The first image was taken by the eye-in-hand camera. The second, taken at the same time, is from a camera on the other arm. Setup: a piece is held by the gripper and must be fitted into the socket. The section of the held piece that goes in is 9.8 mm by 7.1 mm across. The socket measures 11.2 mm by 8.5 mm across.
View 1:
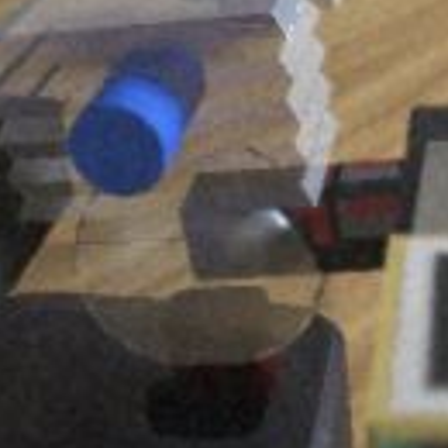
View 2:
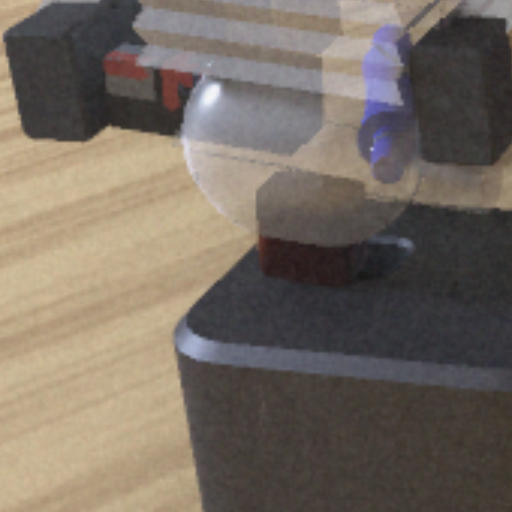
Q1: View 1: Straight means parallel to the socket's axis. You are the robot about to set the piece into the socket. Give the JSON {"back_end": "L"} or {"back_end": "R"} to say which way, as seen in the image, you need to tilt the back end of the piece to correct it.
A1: {"back_end": "R"}
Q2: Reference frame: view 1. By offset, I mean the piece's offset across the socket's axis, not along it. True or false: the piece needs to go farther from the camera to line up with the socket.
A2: False
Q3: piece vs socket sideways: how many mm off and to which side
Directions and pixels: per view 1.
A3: 3 mm, right
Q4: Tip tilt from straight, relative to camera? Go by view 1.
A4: 1.6° toward the camera.
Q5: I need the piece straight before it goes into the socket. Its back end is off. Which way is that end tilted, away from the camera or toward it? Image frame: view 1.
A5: Away from the camera.
